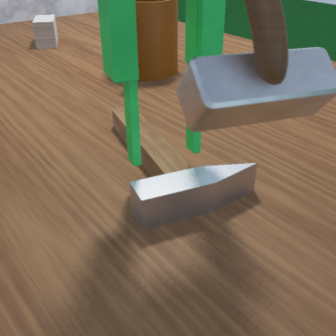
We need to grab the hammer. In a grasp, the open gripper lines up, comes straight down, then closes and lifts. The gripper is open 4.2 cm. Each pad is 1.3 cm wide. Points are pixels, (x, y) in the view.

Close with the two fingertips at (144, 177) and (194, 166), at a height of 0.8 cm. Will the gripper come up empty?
No
